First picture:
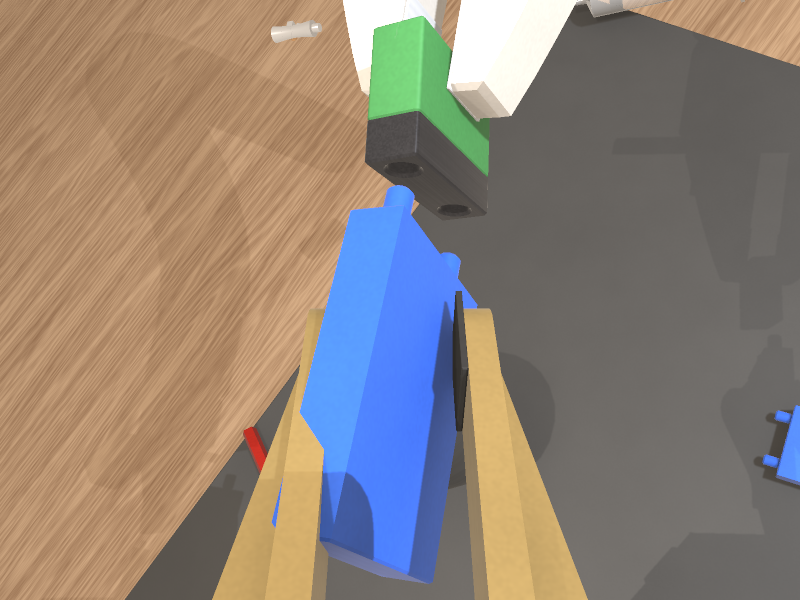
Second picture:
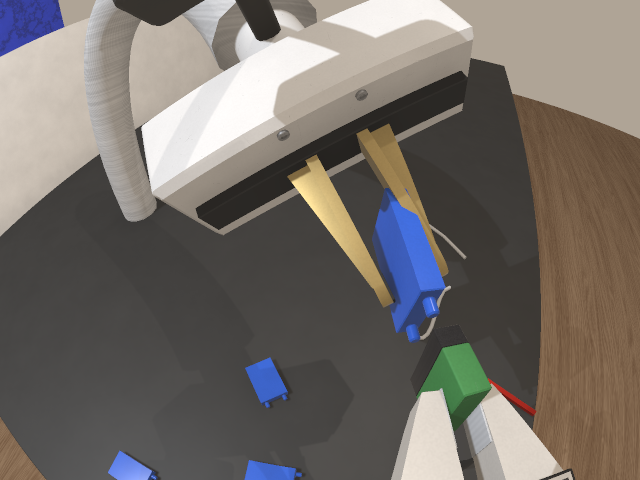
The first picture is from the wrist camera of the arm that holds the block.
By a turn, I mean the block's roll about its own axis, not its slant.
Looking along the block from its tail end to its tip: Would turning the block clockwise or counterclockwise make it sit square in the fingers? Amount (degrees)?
clockwise, 25°

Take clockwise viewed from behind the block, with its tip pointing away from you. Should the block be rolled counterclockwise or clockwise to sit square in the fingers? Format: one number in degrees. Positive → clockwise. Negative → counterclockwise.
25

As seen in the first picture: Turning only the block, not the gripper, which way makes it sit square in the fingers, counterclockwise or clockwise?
clockwise
